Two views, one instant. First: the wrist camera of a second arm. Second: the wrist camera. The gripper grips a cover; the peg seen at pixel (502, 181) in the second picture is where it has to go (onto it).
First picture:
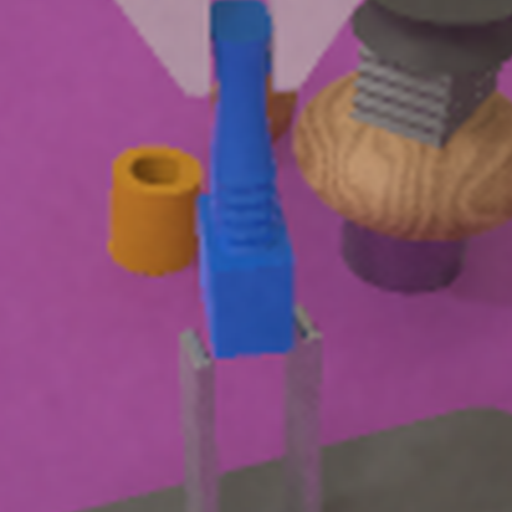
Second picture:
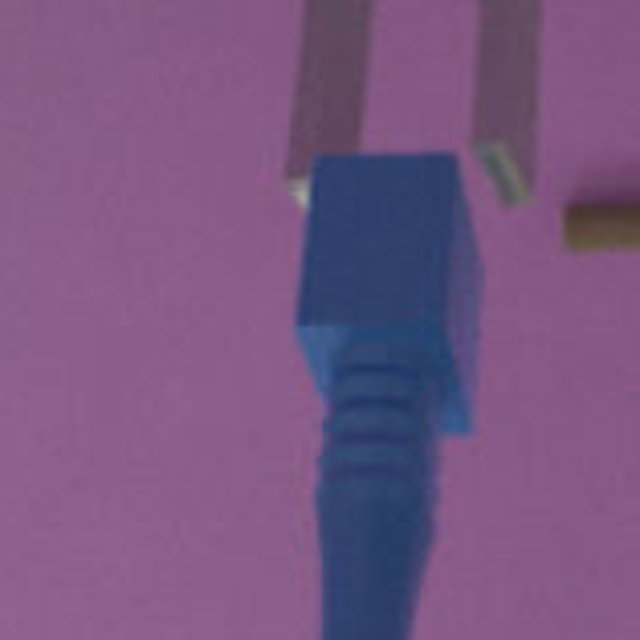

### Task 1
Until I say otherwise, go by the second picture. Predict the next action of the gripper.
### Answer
Roll the cover 12° counterclockwise, as seen from its rear end. Move the cover 8 mm right and 3 mm to the near side. Then guide it straight on.

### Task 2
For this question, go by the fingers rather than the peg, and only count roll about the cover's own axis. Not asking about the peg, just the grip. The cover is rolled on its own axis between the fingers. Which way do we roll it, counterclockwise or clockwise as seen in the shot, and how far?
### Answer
Clockwise, 3°

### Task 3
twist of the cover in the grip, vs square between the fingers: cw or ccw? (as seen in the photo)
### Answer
ccw

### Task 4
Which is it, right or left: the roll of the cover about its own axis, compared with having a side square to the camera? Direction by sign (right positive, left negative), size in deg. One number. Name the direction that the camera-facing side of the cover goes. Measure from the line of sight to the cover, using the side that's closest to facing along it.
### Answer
-13
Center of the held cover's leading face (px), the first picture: [246, 316]
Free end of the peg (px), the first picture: [303, 318]
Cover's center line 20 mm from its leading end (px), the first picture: [243, 201]
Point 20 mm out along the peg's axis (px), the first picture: [303, 202]
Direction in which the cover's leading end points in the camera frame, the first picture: [0.05, 0.82, 0.57]
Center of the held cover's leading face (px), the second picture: [402, 216]
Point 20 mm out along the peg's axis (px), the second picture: [491, 396]
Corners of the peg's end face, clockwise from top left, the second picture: [480, 157], [496, 154], [523, 204], [508, 206]
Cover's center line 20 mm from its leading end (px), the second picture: [383, 436]
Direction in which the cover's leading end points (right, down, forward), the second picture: [0.01, -0.90, 0.43]
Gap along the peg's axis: 2 mm
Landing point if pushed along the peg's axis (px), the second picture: [404, 193]
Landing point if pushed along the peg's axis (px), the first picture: [247, 329]
